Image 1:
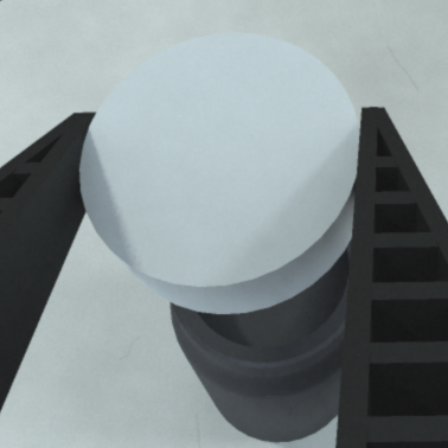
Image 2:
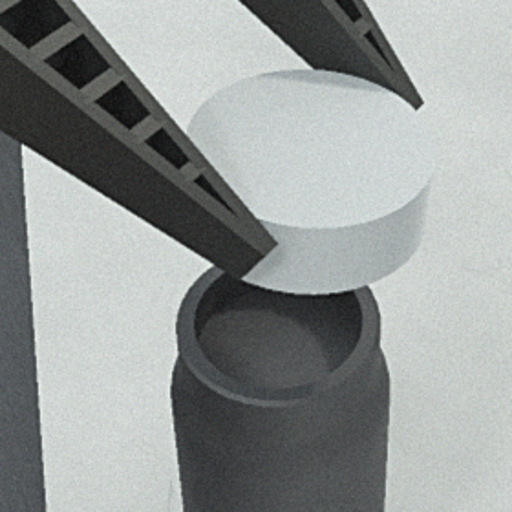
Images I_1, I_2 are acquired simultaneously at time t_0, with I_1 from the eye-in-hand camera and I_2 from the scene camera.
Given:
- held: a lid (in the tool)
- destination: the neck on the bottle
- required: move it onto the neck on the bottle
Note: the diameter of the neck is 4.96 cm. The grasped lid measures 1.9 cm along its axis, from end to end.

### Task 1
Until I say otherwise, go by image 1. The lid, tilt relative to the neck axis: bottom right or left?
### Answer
Right

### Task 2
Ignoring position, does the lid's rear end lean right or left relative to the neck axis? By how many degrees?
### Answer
Left, 6.0°

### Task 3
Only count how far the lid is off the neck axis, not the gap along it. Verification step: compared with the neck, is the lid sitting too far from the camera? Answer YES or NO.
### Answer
YES

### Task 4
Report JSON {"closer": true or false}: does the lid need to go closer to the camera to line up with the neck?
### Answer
{"closer": true}

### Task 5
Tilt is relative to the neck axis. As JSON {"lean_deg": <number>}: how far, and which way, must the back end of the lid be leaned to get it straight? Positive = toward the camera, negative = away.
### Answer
{"lean_deg": 1.5}

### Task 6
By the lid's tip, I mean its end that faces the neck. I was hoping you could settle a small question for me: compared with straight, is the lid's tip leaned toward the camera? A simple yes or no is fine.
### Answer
Yes
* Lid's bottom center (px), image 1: (238,187)
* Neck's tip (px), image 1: (268,265)
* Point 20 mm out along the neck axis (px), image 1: (264,237)
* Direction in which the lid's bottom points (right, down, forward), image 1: [0.03, 0.49, 0.87]
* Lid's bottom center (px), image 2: (306,208)
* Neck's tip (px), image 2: (278,319)
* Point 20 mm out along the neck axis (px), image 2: (276,264)
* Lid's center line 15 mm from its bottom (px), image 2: (309,157)
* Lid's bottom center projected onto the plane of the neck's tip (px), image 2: (307,315)
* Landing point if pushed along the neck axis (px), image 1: (249,245)

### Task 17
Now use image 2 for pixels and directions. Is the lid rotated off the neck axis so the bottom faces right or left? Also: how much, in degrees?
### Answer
Left, 3.6°

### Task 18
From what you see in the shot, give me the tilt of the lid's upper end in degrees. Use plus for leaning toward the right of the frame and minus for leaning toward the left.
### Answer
3.6°

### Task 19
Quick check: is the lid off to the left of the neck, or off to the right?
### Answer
It's off to the right.

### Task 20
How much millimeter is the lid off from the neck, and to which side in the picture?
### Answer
7.0 mm to the right

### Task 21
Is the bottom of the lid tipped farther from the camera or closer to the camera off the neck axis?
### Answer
Closer

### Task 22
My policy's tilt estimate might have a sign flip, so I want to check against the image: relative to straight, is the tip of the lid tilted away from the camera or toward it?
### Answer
The tip is tilted toward the camera.
